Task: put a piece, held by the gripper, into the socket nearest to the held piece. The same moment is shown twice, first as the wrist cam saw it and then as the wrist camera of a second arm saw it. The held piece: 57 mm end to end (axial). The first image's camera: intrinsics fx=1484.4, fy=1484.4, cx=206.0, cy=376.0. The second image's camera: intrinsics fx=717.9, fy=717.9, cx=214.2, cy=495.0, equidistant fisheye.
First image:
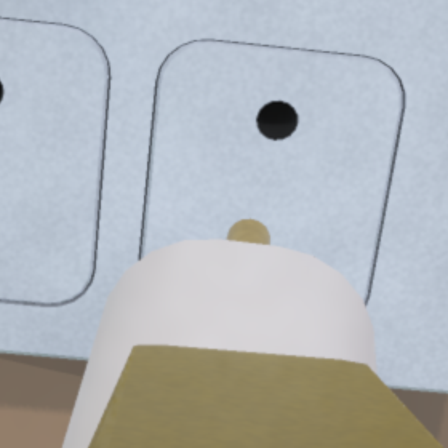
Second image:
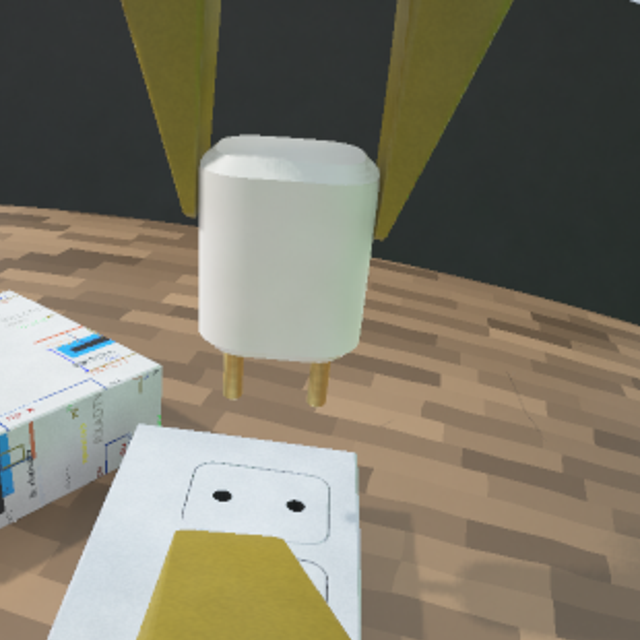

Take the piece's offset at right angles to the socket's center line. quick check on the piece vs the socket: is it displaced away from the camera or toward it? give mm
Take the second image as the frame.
toward the camera, 4.3 mm
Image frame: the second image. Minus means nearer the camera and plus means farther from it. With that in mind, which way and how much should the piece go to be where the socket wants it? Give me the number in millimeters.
+4.3 mm
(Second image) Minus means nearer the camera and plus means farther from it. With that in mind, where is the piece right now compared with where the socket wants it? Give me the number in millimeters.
-4.3 mm
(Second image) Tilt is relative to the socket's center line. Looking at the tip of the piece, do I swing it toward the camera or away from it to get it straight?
Toward
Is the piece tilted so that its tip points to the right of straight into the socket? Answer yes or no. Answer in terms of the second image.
yes
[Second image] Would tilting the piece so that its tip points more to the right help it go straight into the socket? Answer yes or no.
no
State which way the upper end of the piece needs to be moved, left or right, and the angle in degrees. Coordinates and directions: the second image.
Right, 2 degrees
